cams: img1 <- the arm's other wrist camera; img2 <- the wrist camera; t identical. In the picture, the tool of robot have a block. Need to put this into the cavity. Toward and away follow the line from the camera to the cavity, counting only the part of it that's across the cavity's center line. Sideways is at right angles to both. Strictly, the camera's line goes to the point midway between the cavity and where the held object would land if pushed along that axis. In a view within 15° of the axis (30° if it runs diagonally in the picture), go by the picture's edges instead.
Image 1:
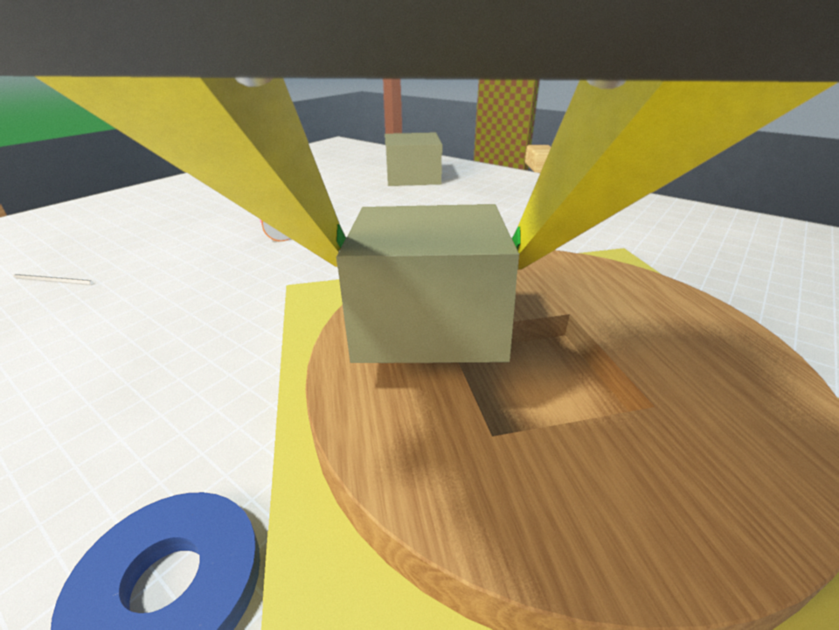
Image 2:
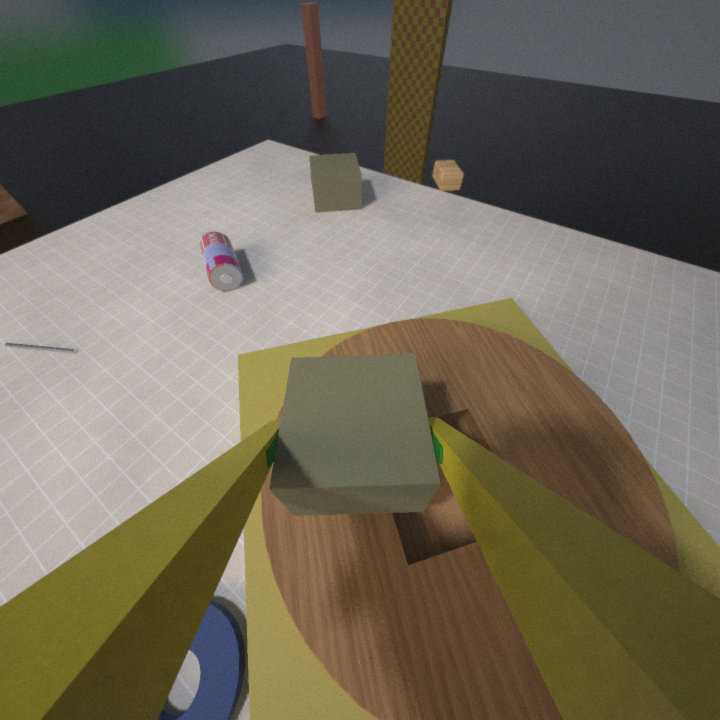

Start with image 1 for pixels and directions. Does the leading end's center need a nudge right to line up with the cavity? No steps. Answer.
yes

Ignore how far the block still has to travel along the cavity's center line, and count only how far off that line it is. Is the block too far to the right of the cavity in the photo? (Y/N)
N

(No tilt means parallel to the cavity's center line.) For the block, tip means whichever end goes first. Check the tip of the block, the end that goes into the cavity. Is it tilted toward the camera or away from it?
Toward the camera

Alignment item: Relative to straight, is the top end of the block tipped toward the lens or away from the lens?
The top end is tipped 4° away from the lens.

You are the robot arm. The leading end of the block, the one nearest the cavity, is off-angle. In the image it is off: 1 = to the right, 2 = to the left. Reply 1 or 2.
1

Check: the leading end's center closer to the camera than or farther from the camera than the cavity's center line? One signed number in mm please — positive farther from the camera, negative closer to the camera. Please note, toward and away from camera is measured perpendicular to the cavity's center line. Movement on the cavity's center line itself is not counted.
2.4

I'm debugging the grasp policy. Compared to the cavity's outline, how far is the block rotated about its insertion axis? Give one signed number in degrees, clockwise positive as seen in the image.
14°

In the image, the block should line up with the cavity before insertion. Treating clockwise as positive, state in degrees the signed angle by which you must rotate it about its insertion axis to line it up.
-14°
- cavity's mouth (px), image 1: (537, 364)
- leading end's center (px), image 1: (429, 322)
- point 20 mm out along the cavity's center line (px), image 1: (546, 319)
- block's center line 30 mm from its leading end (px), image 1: (428, 245)
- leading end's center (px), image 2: (357, 451)
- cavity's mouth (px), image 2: (442, 475)
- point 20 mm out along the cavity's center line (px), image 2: (454, 463)
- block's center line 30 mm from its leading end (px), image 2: (354, 419)
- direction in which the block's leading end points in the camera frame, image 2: [0.03, 0.64, 0.77]
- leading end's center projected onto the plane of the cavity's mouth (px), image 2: (357, 459)
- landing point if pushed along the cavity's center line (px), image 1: (429, 349)

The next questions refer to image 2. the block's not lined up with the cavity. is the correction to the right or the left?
to the right

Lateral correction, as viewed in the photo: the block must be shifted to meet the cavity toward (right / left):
Right

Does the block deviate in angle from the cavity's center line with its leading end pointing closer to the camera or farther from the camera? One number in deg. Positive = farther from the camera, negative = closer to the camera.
-3
